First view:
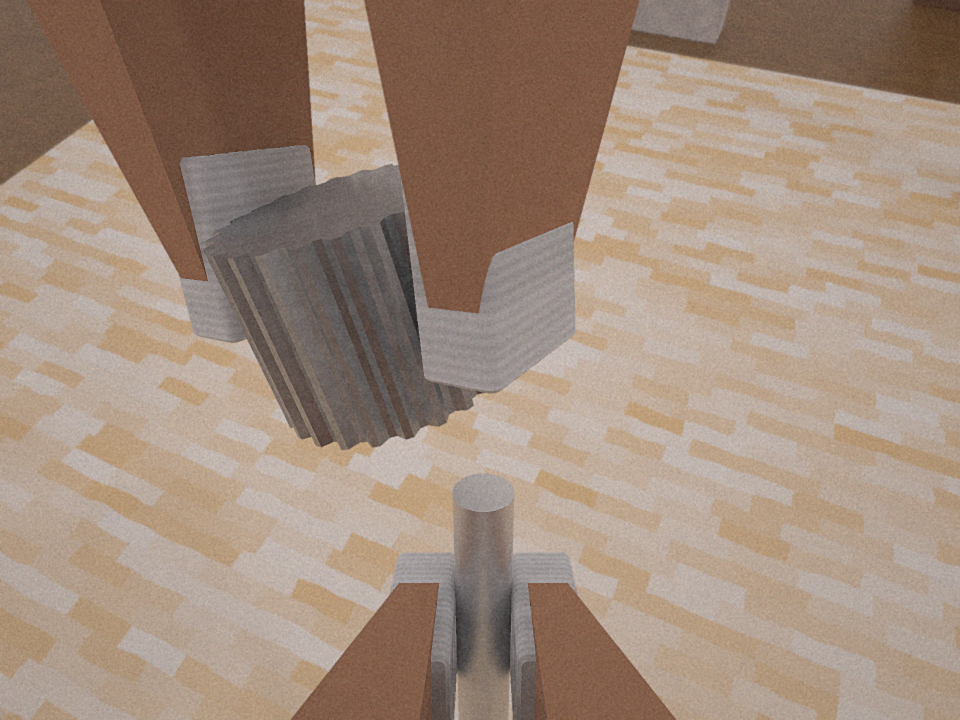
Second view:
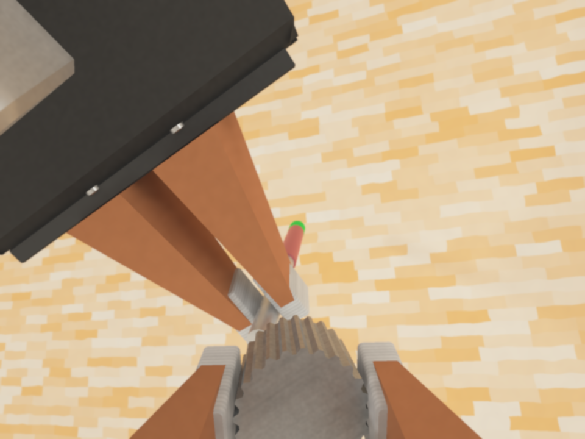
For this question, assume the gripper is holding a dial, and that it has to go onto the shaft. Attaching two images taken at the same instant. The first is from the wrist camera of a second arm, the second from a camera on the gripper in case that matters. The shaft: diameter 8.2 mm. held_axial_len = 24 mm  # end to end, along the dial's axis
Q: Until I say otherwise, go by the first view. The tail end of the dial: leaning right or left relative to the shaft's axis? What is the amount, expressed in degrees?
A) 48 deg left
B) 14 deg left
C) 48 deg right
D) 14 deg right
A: B

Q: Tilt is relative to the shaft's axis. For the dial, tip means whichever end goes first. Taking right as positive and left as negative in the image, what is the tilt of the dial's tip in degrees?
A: 14°

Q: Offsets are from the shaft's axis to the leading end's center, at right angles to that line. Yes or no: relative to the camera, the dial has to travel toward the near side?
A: Yes

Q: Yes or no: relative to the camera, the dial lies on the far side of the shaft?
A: Yes

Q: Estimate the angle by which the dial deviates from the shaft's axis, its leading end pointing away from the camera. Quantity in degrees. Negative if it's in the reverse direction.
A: 3

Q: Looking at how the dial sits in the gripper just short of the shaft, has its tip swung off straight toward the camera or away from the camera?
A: Its tip has swung 3° away from the camera.
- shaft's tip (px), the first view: (483, 491)
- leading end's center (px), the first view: (397, 375)
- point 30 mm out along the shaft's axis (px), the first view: (483, 274)
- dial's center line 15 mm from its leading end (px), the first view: (360, 272)
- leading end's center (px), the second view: (295, 368)
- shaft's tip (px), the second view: (259, 341)
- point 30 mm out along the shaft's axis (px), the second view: (236, 409)
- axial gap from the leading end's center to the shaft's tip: 14 mm
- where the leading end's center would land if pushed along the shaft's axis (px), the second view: (299, 340)
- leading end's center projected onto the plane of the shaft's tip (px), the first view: (403, 463)

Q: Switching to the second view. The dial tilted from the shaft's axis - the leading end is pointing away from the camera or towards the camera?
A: away

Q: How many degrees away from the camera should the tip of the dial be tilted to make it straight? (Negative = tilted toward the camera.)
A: -13°
